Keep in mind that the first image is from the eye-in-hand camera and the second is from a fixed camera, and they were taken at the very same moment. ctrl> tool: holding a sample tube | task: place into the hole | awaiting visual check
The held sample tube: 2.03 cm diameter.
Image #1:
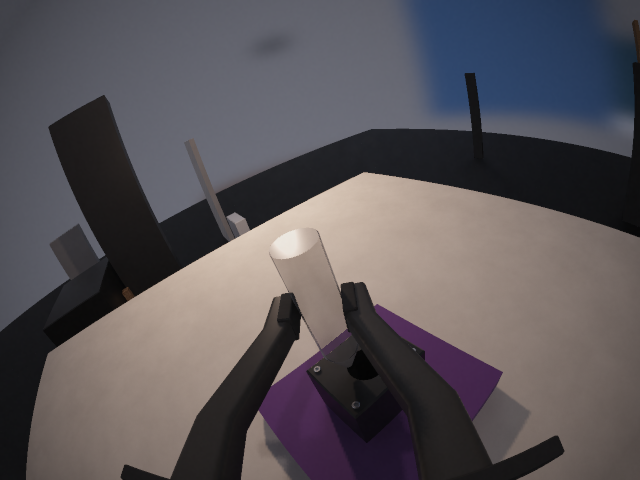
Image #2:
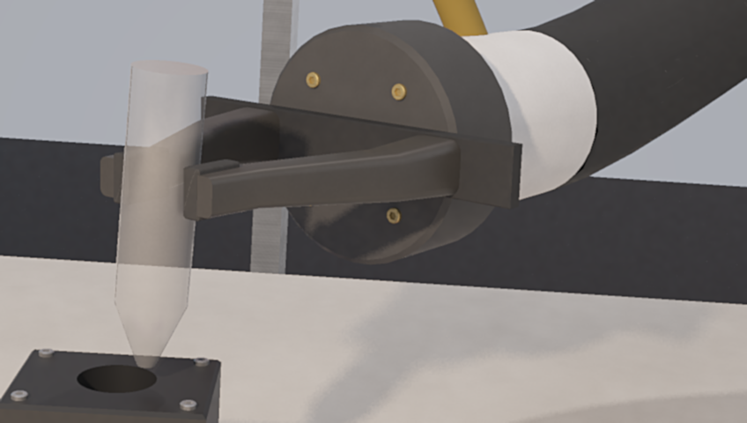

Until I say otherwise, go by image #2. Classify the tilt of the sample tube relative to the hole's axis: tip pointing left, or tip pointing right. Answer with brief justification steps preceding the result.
Tip at (146, 364)
50 mm back along its center line: (159, 192)
If it were straight, that would be at (151, 190)
The difference has a component of 8.6 px right
At about 3.74 px/mm, that's 8.6 / 3.74 = 2.3 mm
Its back end leans asin(2.3 / 50) = 3° that way, so its tip points left
=> Left
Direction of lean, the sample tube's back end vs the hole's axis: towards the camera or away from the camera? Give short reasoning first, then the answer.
If it were straight, the sample tube would be seen about 70° from end-on
It's seen about 68° from end-on
Its back end leans 70 - 68 = 2° towards the camera, so its tip points away from the camera
=> Towards
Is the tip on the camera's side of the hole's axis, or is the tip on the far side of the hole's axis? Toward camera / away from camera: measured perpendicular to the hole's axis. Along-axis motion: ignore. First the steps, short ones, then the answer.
Image #2: tip at (146, 364), hole at (117, 378)
Image #1: tip at (348, 363), hole at (365, 363)
Let g be the gap along the axis, d the offset away from image #2's camera, and s the offset to the right in image #2
s ≈ 8.0 mm
In image #2 it looks 3.9 mm out along the axis: 0.94 g + 0.35 d = 3.9
In image #1 it looks 2.6 mm out along the axis: 0.55 g - 0.64 d - 0.54 s = 2.6
Solving: g = 6.2 mm, d = -5.5 mm
=> Camera's side
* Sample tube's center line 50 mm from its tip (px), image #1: (321, 305)
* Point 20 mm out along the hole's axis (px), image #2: (118, 311)
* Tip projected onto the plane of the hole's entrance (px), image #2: (145, 385)
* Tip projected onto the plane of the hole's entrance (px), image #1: (349, 369)
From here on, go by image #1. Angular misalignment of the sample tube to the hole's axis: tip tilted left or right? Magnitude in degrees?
Right, 3°
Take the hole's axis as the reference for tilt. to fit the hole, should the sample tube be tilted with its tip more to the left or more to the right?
left
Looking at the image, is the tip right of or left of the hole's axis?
Left
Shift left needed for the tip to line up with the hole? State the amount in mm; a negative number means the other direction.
-9.6
